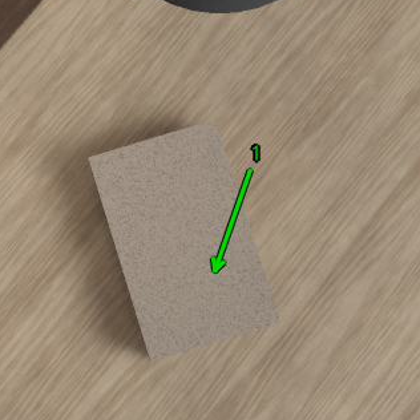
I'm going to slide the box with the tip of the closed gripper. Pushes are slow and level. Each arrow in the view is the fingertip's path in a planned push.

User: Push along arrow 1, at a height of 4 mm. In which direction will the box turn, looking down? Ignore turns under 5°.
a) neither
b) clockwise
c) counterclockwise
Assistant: b

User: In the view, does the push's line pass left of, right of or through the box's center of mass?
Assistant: Right of it

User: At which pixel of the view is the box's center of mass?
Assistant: [181, 241]

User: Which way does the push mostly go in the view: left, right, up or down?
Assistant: down

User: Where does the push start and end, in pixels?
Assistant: From [250, 170] to [215, 270]
